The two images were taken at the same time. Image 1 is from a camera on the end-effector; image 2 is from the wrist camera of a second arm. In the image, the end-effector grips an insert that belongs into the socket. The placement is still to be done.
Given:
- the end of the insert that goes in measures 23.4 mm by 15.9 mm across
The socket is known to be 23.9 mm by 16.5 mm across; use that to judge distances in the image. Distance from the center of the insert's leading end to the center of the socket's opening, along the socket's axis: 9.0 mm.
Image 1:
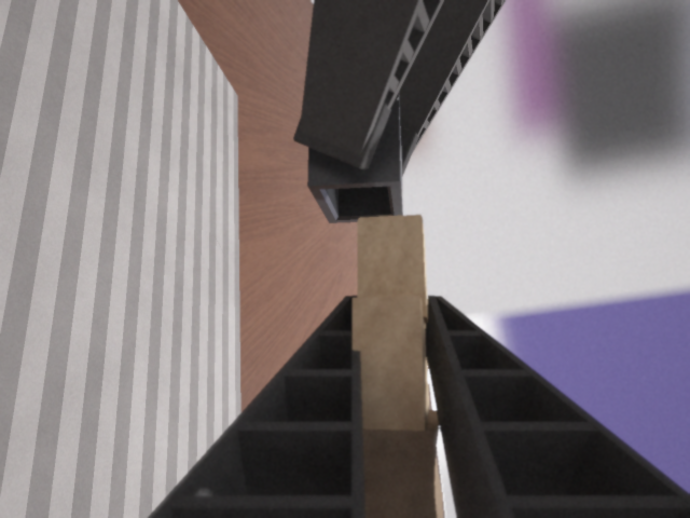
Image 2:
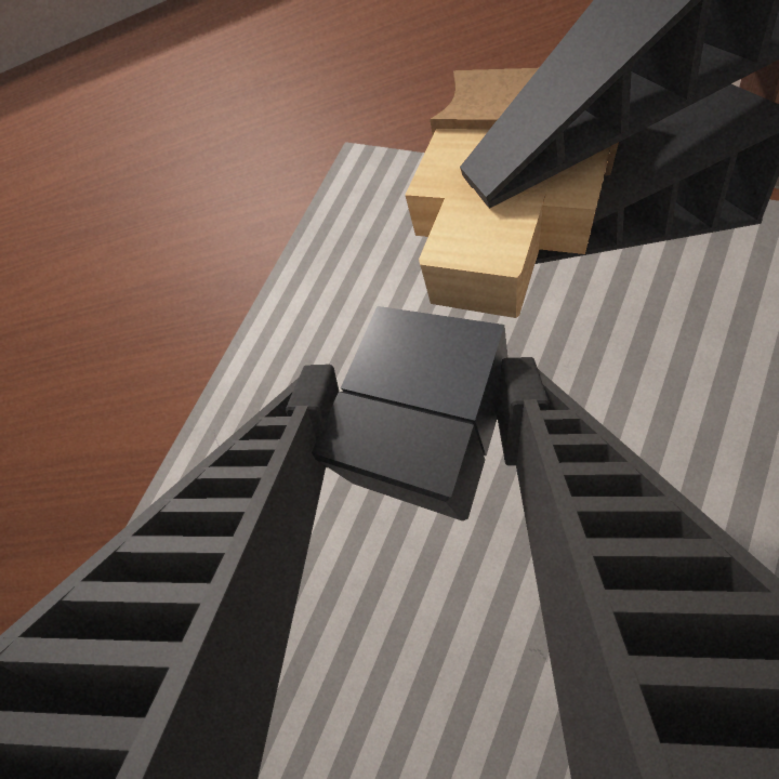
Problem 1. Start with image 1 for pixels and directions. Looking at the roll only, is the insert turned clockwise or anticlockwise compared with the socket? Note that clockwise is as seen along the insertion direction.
anticlockwise
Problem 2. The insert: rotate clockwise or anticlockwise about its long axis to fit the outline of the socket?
clockwise
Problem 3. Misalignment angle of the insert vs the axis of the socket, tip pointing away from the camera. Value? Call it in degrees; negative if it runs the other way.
0.0
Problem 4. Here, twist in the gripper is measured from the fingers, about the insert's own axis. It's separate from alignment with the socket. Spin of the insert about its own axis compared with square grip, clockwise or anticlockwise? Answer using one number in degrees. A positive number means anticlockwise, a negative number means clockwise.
10.3
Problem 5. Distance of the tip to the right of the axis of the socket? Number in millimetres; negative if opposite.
9.1
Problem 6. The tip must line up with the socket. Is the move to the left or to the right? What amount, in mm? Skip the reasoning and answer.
9.1 mm left
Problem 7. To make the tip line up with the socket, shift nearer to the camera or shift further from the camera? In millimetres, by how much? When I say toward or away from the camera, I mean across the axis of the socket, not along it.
5.4 mm further
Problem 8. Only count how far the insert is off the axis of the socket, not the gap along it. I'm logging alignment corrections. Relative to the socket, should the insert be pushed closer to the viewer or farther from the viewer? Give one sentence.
It should be pushed farther from the viewer.
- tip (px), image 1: (393, 229)
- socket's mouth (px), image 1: (360, 205)
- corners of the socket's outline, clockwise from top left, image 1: (323, 190), (387, 187), (391, 217), (338, 219)
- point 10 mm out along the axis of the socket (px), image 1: (360, 238)
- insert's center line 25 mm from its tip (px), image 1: (396, 323)
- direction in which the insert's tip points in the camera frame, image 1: [0.00, -0.97, 0.23]
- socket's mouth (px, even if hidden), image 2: (446, 342)
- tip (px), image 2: (469, 292)
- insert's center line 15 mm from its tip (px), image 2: (486, 244)
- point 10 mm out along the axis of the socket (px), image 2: (457, 309)
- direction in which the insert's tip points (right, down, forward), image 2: [-0.34, 0.87, -0.35]
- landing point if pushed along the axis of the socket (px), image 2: (458, 323)
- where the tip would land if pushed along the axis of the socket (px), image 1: (393, 197)
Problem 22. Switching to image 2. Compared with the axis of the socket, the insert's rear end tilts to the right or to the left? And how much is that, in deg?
0.0 degrees
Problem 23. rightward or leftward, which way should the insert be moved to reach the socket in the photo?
leftward
